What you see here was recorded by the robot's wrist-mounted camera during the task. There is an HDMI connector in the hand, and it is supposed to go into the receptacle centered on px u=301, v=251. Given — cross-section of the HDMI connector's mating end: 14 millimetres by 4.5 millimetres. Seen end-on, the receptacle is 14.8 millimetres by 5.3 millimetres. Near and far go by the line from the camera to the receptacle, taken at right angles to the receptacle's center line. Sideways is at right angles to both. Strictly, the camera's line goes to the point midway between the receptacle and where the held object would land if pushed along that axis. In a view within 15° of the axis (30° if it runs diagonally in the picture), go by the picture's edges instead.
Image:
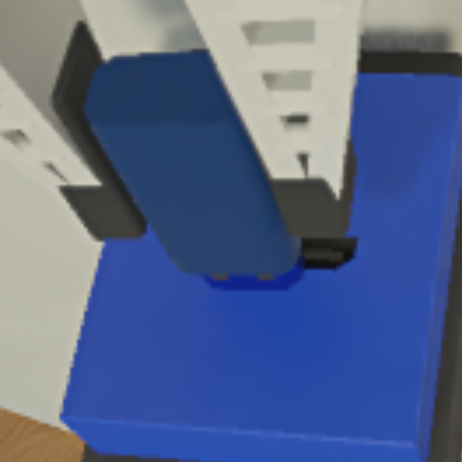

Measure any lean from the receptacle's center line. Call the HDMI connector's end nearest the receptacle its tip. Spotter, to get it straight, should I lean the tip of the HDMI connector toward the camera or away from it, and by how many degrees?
Toward the camera, 3.7°
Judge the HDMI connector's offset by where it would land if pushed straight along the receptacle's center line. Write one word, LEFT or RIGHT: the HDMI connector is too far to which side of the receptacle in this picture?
LEFT
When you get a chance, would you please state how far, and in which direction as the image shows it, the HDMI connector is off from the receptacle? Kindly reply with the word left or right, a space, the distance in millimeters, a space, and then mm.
left 7.3 mm
